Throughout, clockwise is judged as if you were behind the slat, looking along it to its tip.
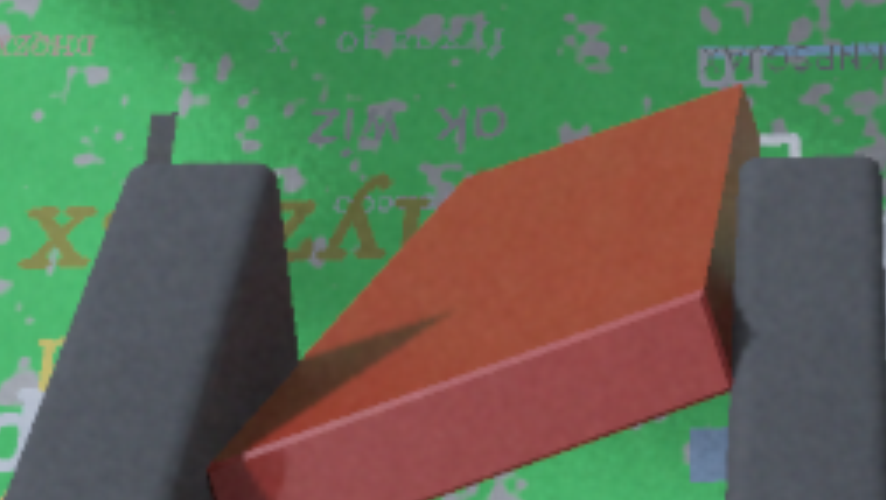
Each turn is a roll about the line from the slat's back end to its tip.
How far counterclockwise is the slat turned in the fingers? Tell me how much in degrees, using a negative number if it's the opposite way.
19
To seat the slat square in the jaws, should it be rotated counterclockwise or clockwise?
Clockwise
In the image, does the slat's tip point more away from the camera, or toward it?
Away
